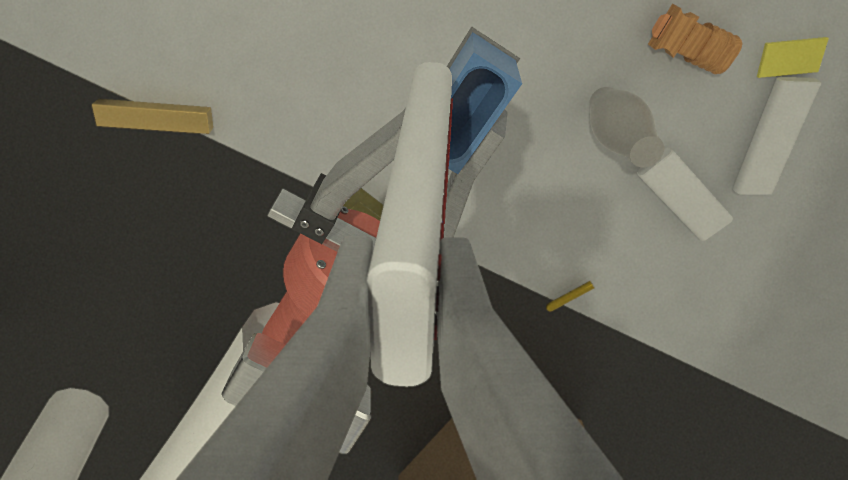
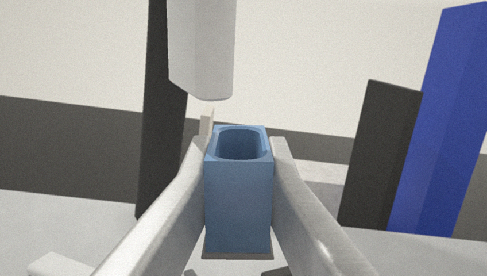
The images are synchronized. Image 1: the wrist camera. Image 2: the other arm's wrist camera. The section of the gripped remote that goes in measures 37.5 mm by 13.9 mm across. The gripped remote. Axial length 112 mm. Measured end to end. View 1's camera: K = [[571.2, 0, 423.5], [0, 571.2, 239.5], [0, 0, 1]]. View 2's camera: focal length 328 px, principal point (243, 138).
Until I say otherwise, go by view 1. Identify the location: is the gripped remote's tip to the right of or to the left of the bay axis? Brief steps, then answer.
Leading end at (431, 111), bay at (465, 117)
Gap along the axis ≈ 19.7 mm
Pushed straight in, it lands at (433, 94)
Its miss has a component of 32.8 px left
Scale that way ≈ 2.48 px/mm
Offset = 32.8 / 2.48 = 13.2 mm
=> left
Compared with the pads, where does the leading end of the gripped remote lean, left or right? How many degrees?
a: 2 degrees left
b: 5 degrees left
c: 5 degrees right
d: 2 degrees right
c
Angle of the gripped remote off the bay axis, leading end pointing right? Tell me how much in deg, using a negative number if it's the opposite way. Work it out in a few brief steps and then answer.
Leading end at (431, 111)
50 mm back along its center line: (421, 181)
If it were straight, that would be at (423, 168)
The difference has a component of 1.0 px left
At about 3.34 px/mm, that's 1.0 / 3.34 = 0.3 mm
Its tail end leans asin(0.3 / 50) = 0° that way
=> 0
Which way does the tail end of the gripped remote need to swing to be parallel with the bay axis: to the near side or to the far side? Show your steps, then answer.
Leading end at (431, 111)
50 mm back along its center line: (421, 181)
If it were straight, that would be at (423, 168)
The difference has a component of 13.5 px to the far side
At about 3.03 px/mm, that's 13.5 / 3.03 = 4.5 mm
Its tail end leans asin(4.5 / 50) = 5° that way, so its leading end points to the near side
=> near side
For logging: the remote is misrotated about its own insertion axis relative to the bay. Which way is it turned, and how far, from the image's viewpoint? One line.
counterclockwise 29 degrees
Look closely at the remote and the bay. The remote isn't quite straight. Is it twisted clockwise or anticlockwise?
anticlockwise
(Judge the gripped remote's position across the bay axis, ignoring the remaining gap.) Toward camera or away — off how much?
8.6 mm toward the camera.
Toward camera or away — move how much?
8.6 mm away from the camera.
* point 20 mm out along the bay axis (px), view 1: (465, 135)
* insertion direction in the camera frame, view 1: [0.06, -0.53, 0.85]
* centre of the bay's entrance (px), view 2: (239, 140)
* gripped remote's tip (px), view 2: (198, 89)
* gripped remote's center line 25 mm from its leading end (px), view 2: (198, 19)
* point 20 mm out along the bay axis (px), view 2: (240, 89)
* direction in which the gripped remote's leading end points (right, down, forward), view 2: [-0.06, 0.93, 0.37]
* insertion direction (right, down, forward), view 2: [-0.02, 0.96, 0.29]
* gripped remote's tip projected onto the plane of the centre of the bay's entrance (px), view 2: (199, 138)
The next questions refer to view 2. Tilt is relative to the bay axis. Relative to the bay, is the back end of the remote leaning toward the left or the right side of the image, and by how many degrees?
Toward the right side, 2 degrees
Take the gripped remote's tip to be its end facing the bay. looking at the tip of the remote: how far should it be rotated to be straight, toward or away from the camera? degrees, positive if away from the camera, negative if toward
-5°
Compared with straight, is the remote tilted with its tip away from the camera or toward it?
It's tilted with its tip away from the camera.
